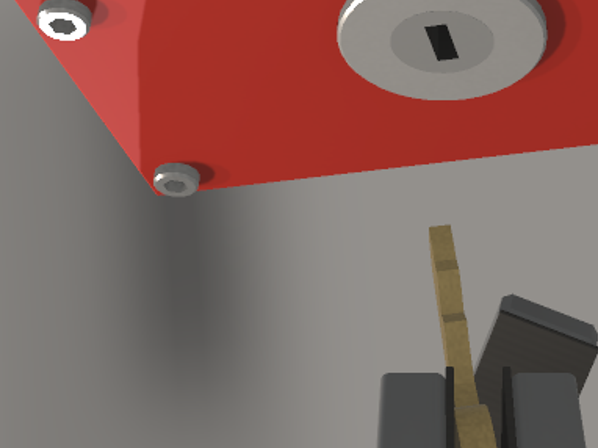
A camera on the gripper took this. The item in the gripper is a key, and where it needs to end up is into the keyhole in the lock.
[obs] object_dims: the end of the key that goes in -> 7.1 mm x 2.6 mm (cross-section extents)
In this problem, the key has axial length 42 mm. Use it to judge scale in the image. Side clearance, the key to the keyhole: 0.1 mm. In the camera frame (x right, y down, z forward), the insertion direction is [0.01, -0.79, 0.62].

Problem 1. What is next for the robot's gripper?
Tilt the key's tail end 8.0° to the left, pivoting on its tip. Turn it 13.2° anticlockwise, as seen from its tail end. Shift the key 2.8 mm toward the viewer. Then guide it straight in.
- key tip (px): (439, 230)
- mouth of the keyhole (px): (442, 42)
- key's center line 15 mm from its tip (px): (456, 348)
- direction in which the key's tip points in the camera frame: [-0.13, -0.78, 0.61]
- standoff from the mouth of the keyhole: 25.5 mm
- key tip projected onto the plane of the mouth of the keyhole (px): (441, 55)
